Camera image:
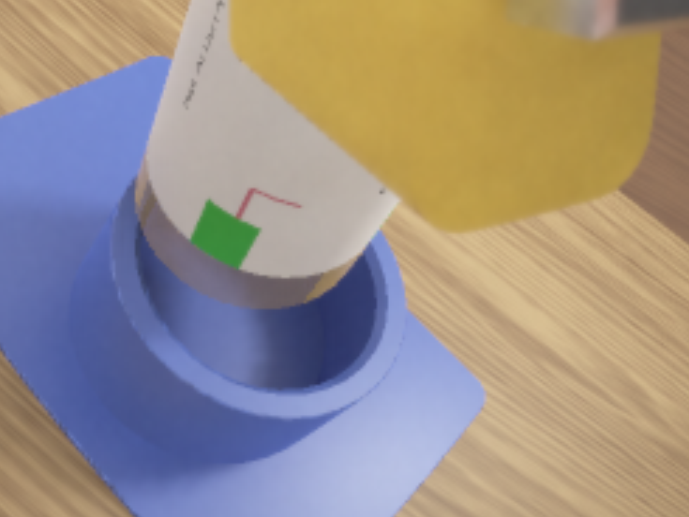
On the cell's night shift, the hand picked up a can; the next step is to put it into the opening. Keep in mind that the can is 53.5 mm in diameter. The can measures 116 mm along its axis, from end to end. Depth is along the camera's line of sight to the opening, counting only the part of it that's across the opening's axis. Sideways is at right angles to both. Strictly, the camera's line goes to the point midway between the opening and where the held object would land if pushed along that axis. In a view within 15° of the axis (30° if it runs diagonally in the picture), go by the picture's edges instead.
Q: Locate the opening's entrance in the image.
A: (268, 268)

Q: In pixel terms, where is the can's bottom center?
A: (248, 209)

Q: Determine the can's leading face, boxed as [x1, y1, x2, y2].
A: [142, 125, 349, 304]

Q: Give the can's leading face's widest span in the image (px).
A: 213

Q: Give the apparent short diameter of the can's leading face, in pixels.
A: 172

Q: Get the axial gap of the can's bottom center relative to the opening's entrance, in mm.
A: 5.9

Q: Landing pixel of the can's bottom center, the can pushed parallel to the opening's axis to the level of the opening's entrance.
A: (238, 222)

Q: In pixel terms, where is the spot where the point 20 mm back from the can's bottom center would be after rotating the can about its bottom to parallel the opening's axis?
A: (287, 161)

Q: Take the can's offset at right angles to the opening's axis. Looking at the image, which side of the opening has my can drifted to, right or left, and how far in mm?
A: Left, 12.2 mm

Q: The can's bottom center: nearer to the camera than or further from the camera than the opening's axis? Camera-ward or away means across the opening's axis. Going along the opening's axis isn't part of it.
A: further

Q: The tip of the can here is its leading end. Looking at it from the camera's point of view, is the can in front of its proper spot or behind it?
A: behind

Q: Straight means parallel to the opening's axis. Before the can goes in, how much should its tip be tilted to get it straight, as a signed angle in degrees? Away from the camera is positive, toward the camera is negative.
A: -7.1°

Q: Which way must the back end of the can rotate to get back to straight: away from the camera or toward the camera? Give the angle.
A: Away from the camera, 7.1°
